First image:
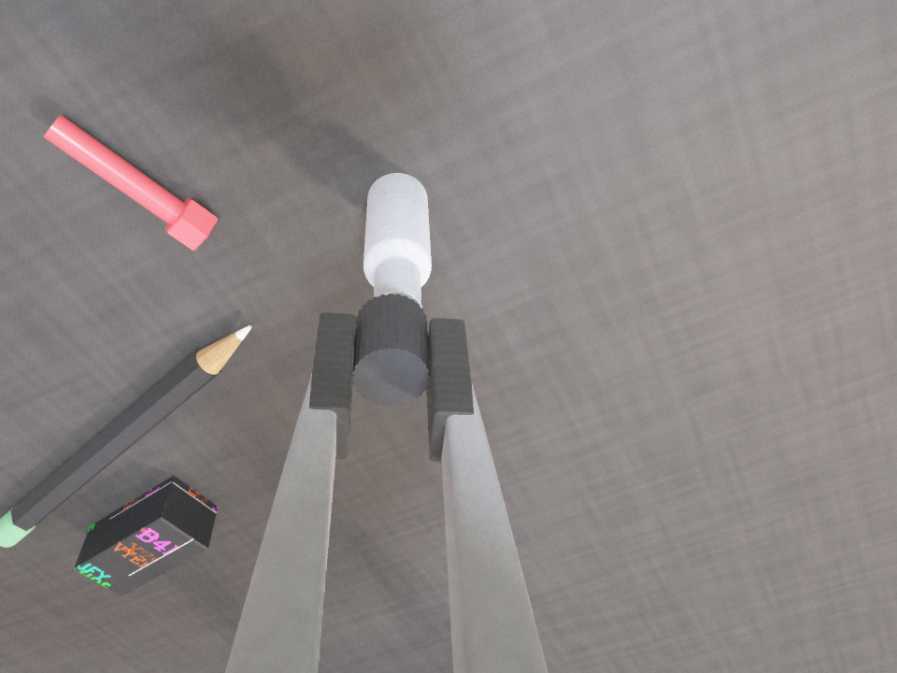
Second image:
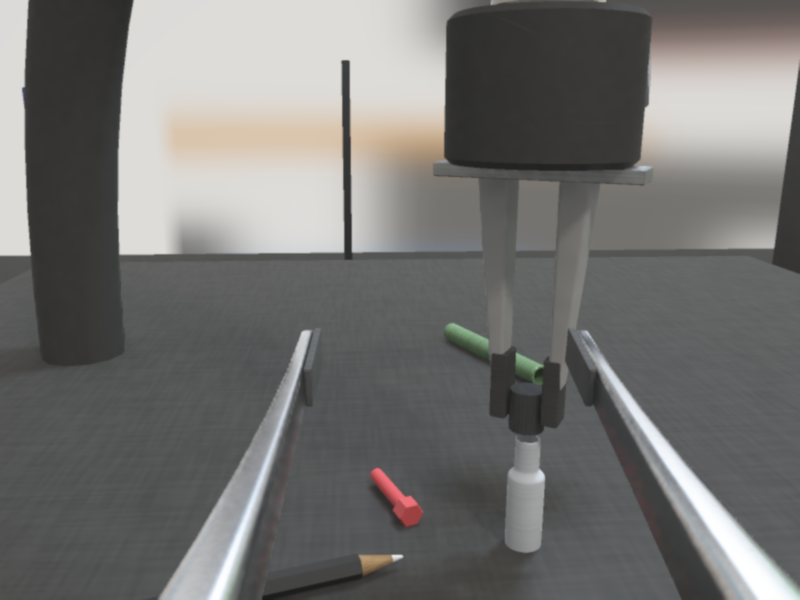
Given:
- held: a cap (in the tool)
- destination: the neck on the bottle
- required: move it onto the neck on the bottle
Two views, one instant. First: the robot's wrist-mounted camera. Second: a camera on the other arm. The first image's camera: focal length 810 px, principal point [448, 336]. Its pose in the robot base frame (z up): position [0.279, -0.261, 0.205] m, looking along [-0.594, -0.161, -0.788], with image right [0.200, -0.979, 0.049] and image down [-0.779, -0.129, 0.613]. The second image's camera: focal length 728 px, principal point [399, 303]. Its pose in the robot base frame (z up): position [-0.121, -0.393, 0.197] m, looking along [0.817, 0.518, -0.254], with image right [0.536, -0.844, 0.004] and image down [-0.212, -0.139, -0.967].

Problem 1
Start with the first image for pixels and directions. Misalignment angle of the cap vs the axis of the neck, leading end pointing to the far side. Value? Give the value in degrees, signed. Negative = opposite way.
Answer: 0

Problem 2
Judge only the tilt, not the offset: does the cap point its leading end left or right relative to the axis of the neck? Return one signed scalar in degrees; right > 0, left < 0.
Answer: 0

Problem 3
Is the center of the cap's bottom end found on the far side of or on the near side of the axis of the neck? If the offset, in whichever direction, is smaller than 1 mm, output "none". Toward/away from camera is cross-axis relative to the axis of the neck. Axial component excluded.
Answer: none
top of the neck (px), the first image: [397, 311]
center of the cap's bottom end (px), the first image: [391, 322]
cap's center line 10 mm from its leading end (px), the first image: [391, 350]
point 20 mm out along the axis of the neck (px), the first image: [397, 367]
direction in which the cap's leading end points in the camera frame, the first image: [-0.05, -0.61, 0.79]
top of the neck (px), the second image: [528, 438]
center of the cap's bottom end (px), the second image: [526, 428]
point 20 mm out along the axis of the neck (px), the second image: [530, 397]
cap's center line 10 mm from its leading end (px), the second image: [527, 407]
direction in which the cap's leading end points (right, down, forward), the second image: [0.00, 0.97, 0.25]
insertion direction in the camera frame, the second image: [0.00, 0.97, 0.25]
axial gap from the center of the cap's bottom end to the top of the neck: 4.7 mm
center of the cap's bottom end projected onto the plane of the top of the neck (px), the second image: [525, 437]
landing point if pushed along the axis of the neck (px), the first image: [391, 310]
